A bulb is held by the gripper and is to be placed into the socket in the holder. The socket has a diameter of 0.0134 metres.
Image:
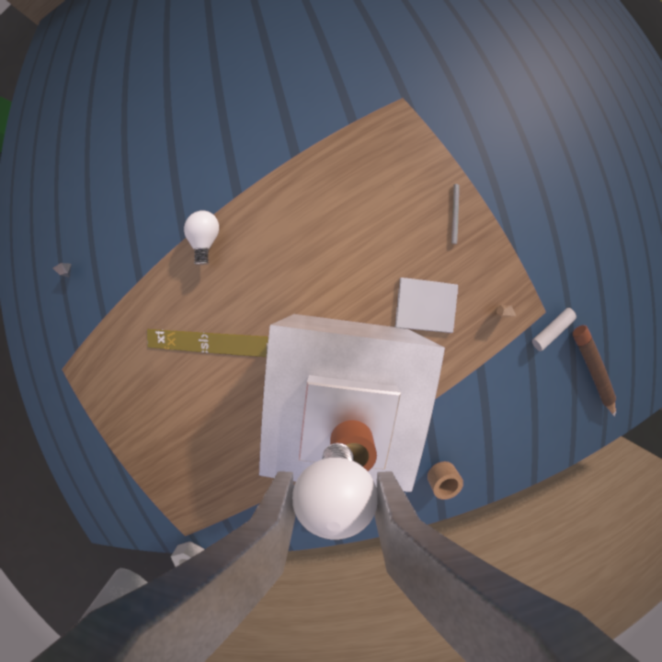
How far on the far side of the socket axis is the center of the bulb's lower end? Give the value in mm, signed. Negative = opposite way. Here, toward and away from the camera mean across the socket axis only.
-5

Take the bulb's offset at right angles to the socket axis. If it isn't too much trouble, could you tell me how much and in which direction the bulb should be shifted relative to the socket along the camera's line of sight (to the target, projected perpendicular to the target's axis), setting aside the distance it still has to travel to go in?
5 mm away from the camera

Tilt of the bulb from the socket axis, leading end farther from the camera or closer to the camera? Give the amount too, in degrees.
Closer, 1 degree

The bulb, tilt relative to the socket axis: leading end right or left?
Right

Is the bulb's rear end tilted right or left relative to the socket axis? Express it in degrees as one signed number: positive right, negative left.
-2

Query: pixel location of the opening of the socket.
(353, 456)

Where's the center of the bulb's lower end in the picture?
(337, 455)

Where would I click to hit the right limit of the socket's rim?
(369, 455)

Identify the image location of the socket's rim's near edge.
(352, 443)

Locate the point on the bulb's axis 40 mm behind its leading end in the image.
(333, 524)

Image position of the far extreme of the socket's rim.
(353, 470)

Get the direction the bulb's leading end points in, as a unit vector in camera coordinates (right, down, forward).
[0.03, -0.14, 0.99]

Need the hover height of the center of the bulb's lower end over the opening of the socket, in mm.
8 mm

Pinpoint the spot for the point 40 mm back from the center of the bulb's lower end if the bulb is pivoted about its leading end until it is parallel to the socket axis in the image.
(337, 522)

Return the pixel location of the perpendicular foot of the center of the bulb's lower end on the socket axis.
(354, 466)

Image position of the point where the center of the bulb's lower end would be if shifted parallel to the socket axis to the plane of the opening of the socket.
(337, 446)
